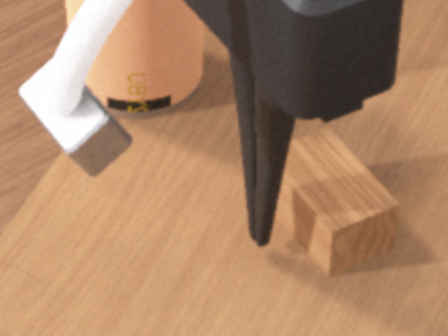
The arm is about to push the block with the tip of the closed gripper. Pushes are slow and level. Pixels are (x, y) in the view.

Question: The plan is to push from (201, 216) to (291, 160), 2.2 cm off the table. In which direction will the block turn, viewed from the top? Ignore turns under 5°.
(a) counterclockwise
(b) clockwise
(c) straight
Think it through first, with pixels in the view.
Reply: In the view, it goes mostly right.
The center of mass is at (328, 201). Projected to the push's height, it's at (329, 189).
The push's line passes above the center of mass.
Pushing right, above the center of mass, turns it clockwise.
Answer: b
